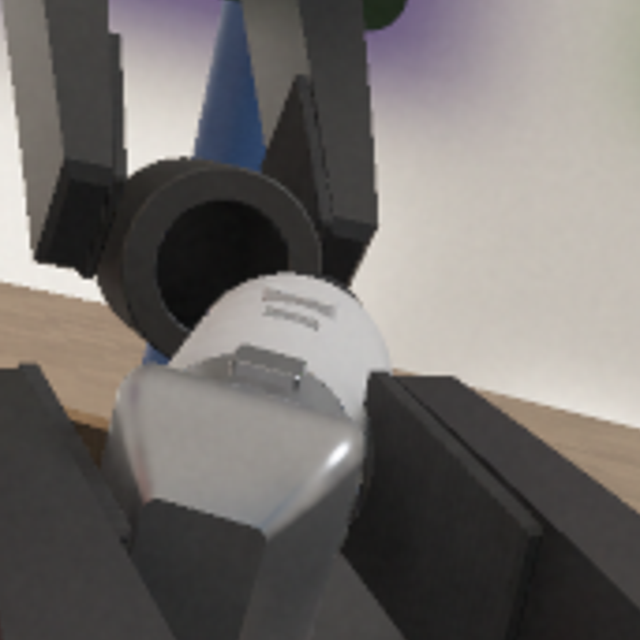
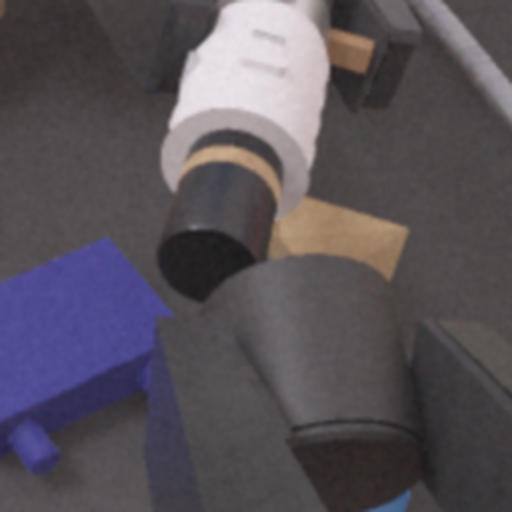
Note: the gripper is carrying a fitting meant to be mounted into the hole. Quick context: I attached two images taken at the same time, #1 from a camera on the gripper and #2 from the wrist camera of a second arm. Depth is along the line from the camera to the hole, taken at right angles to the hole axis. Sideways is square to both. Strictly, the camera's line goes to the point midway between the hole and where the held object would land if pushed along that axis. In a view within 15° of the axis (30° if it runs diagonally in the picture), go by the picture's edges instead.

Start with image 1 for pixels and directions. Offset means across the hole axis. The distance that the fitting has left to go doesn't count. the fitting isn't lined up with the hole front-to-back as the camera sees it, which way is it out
back, away from the camera

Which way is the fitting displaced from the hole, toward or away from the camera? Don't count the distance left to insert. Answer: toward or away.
away

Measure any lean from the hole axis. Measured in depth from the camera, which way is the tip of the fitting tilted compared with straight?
Away from the camera

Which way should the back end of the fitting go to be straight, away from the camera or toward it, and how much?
Away from the camera, 17 degrees.

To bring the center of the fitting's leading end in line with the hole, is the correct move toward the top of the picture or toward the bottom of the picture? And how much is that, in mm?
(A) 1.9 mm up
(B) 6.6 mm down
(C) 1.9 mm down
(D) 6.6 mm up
A

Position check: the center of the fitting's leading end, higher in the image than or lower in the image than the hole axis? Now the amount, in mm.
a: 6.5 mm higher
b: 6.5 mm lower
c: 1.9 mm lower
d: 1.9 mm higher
c

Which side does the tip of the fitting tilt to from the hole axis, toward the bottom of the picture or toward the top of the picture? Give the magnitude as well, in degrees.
up, 13°

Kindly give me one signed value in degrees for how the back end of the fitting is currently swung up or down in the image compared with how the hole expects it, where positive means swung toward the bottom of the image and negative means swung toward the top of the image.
+13°

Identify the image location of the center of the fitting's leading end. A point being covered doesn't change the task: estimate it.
(309, 333)

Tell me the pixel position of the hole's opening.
(223, 270)

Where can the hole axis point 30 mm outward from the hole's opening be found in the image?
(288, 302)

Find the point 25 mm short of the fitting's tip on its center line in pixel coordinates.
(284, 387)

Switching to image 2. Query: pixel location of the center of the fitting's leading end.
(208, 267)

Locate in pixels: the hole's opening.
(295, 309)

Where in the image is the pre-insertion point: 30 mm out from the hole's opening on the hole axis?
(259, 127)

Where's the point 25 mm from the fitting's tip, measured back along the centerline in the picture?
(239, 152)

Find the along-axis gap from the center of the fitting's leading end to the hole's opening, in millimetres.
9.1 mm

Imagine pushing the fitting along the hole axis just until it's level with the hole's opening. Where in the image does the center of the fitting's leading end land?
(217, 327)

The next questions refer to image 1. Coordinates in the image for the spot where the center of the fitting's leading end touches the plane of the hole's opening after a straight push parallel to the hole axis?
(289, 322)
